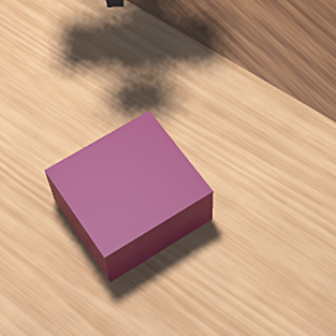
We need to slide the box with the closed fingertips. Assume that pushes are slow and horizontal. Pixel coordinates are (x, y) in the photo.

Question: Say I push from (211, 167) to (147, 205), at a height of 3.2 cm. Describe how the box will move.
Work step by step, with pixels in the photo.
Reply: In the photo, it goes mostly left.
The center of mass is at (130, 195).
The push's line passes below the center of mass.
Pushing left, below the center of mass, turns it clockwise.
Answer: It slides, and turns clockwise by about 20° (seen from above).
